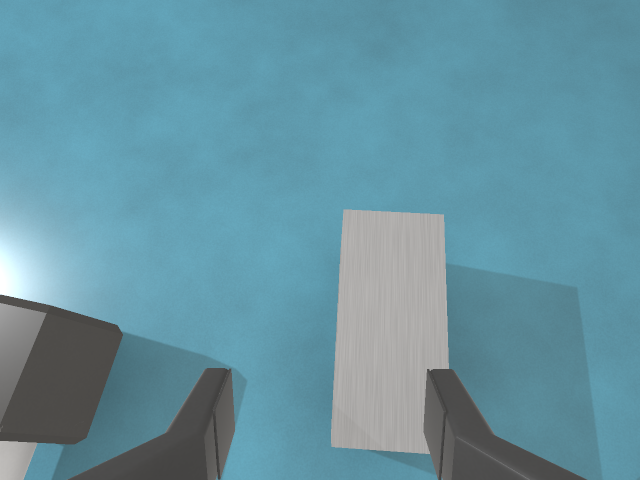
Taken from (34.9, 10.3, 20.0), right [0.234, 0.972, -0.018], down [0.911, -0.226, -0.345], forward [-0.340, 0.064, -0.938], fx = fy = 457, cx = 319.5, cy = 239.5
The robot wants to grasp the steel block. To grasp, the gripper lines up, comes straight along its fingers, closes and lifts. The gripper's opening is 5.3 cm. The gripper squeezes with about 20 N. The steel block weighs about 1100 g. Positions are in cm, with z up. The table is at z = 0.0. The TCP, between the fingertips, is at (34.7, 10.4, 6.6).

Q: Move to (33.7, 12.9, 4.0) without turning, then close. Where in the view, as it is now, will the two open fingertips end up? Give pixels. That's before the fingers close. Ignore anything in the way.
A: (316, 349) and (473, 350)

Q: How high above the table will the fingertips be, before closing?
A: 4.0 cm

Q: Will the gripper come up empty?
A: No.

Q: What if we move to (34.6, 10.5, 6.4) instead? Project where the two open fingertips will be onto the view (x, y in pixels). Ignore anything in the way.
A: (239, 392) and (427, 392)
